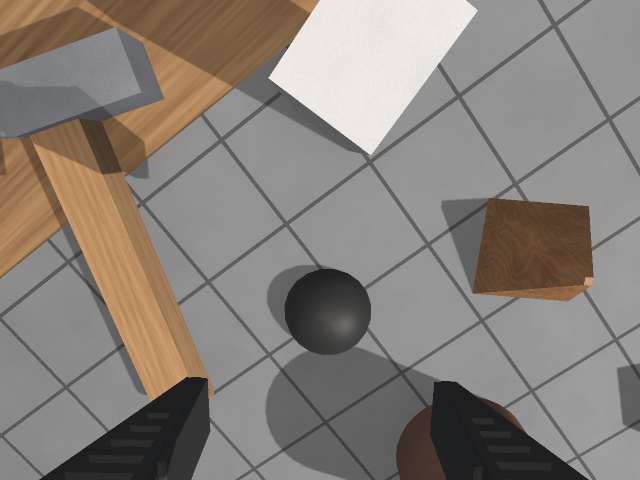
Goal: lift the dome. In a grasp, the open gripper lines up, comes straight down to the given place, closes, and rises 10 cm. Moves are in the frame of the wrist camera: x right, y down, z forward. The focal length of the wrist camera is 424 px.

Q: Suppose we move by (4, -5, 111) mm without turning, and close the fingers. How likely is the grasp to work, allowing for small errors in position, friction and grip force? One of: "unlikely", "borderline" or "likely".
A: borderline
